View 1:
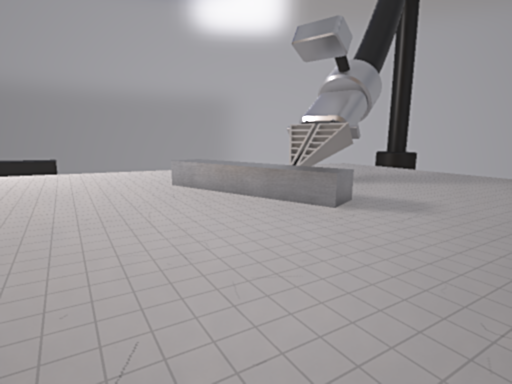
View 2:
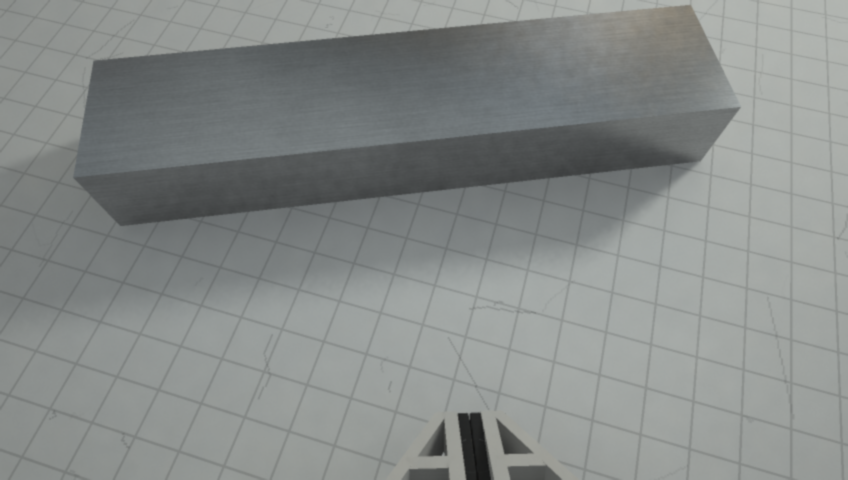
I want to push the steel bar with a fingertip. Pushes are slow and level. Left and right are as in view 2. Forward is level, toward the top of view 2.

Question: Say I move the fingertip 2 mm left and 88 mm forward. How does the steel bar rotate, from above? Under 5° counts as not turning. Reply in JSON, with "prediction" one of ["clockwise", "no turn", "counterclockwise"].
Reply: {"prediction": "counterclockwise"}

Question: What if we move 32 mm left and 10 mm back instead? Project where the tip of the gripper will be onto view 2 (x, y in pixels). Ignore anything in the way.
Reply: (306, 478)

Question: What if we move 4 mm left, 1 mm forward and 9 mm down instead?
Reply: (448, 428)

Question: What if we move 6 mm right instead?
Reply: (496, 426)
